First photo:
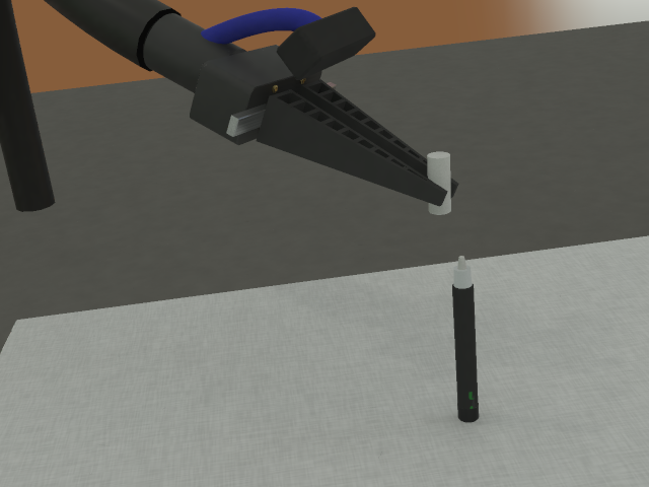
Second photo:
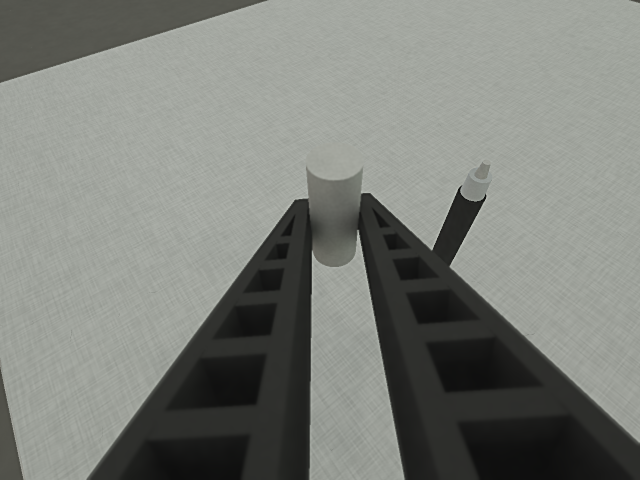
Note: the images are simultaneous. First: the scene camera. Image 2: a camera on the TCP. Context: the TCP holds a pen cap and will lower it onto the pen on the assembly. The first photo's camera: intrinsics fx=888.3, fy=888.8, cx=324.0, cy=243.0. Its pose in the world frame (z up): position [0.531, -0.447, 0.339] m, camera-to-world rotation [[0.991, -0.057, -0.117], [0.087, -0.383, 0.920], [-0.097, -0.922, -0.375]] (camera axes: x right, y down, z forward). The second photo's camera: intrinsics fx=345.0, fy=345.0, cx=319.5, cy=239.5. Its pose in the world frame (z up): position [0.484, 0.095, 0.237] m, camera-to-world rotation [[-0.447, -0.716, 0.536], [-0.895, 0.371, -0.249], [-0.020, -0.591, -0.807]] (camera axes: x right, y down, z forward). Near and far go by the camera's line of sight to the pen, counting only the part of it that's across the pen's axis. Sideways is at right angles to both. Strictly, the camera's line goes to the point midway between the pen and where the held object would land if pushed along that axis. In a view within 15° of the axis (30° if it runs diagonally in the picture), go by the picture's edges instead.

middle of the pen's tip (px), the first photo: (461, 256)
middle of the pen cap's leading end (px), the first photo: (439, 211)
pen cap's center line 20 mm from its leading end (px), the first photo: (439, 179)
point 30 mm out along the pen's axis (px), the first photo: (459, 204)
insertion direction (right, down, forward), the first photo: [0.10, 0.92, 0.37]
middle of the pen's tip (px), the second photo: (486, 162)
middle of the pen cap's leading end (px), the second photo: (334, 249)
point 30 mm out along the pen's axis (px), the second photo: (522, 88)
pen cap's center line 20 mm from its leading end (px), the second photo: (334, 206)
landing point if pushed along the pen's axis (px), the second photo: (334, 250)
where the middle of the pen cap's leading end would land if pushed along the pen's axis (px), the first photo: (439, 211)

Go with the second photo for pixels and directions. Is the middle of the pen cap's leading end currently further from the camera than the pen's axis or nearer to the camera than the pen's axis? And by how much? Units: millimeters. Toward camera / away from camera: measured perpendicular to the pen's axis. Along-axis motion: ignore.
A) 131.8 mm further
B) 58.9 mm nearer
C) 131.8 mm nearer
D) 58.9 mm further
B

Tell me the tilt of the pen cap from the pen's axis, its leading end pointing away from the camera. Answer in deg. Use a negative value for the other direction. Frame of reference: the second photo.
-1

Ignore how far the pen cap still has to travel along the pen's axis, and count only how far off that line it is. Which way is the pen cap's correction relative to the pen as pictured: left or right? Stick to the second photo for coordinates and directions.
Right

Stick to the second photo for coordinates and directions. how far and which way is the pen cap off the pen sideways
40.5 mm left
